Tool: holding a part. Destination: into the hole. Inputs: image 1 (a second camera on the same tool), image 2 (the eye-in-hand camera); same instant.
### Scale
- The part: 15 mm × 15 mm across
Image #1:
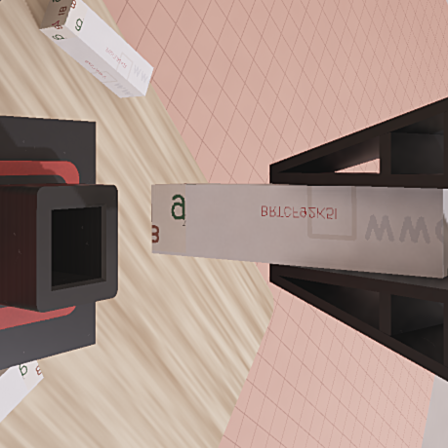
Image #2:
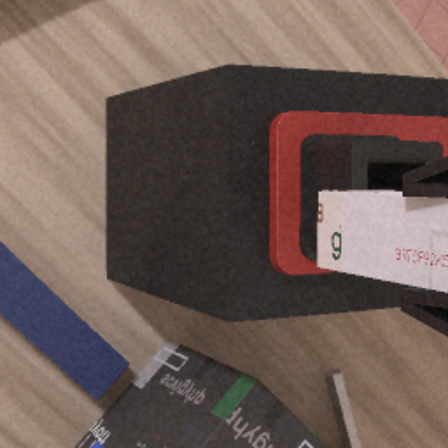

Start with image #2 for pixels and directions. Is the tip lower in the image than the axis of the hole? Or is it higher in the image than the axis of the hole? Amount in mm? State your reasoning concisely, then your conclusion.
Tip at (349,227), hole at (399,198)
Gap along the axis ≈ 9.7 mm
Pushed straight in, it lands at (324,225)
Its miss has a component of 32.0 px down in the image
Scale that way ≈ 4.61 px/mm
Offset = 32.0 / 4.61 = 6.9 mm
Final answer: 6.9 mm lower
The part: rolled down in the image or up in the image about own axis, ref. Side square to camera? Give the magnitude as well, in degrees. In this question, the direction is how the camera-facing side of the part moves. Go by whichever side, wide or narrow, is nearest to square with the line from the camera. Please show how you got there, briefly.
Across its tip, its midline runs from (348,264) to (349,190)
Square to the camera, that would run from (344,264) to (353,190)
So it's rolled about 7° down in the image
Final answer: 7° down
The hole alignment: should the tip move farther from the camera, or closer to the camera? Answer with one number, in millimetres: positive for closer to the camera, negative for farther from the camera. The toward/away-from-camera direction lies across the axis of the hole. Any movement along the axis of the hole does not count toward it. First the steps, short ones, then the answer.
Image #2: tip at (349,227), hole at (399,198)
Image #1: tip at (171,217), hole at (79,245)
Let g be the gap along the axis, d the offset away from image #2's camera, and s the offset downward in image #2
s ≈ 6.9 mm
In image #2 it looks -10.0 mm out along the axis: 0.59 g + 0.8 d - 0.02 s = -10.0
In image #1 it looks 19.8 mm out along the axis: 0.74 g - 0.67 d - 0.05 s = 19.8
Solving: g = 9.6 mm, d = -19.4 mm
Final answer: -19.4
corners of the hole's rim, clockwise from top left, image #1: (53,209), (104,206), (104,278), (53,287)
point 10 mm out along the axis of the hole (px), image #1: (115,249)
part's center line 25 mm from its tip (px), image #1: (272,221)
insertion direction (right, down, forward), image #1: [-0.75, 0.00, 0.67]
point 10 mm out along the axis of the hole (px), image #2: (426,199)
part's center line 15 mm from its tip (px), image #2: (392,232)
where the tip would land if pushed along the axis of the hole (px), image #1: (137,214)
